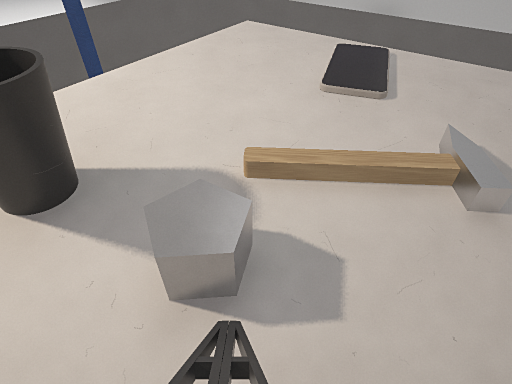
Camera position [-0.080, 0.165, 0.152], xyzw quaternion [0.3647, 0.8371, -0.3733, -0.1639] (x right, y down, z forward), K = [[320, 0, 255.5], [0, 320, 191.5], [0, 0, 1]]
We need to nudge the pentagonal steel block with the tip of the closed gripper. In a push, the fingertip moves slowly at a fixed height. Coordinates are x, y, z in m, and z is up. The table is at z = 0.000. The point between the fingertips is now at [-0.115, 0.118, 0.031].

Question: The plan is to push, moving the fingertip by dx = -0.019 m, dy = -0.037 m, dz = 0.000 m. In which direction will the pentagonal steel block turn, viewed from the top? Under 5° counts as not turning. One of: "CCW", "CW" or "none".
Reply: none
